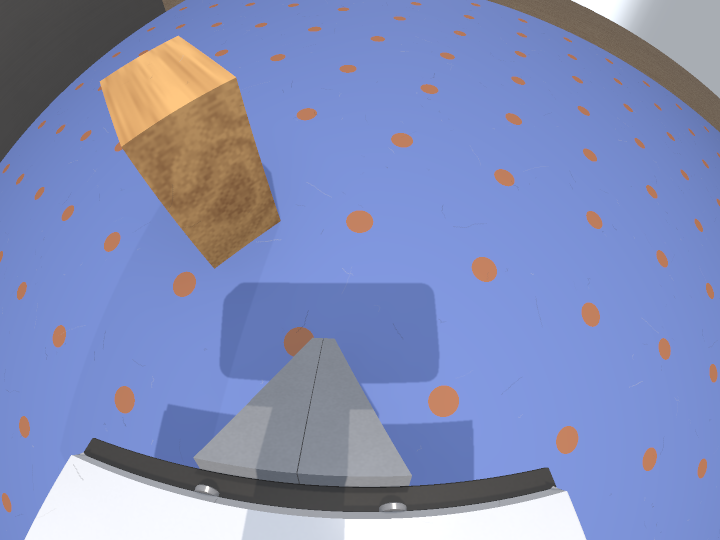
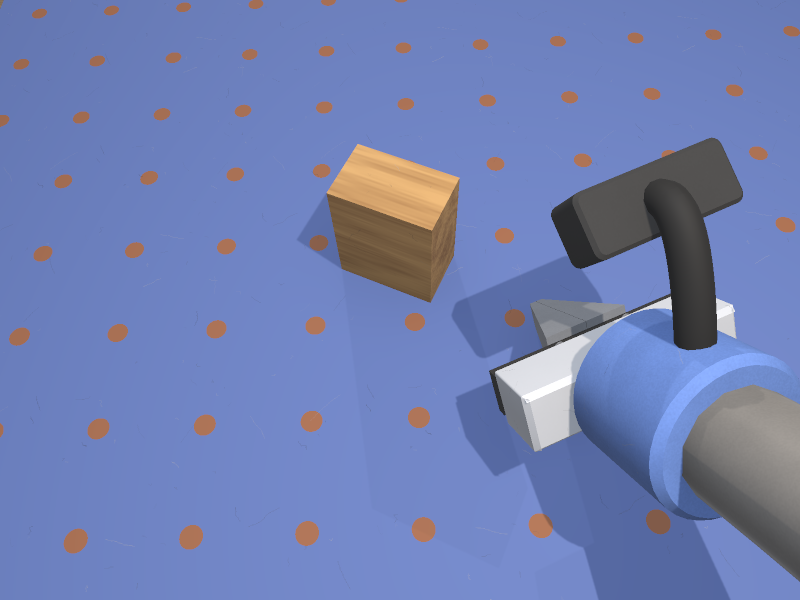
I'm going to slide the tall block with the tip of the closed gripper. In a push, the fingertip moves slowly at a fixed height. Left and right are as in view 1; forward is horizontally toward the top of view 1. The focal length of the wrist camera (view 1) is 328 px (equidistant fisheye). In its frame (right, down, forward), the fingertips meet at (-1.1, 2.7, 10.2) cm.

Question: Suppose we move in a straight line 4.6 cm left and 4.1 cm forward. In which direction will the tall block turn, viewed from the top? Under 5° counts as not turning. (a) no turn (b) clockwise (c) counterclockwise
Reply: b

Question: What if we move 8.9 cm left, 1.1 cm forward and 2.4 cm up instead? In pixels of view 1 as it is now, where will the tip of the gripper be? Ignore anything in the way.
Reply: (73, 287)

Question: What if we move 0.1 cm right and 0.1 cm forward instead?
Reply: (326, 351)

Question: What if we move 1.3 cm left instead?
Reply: (285, 353)

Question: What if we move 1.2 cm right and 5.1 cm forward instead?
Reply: (361, 219)
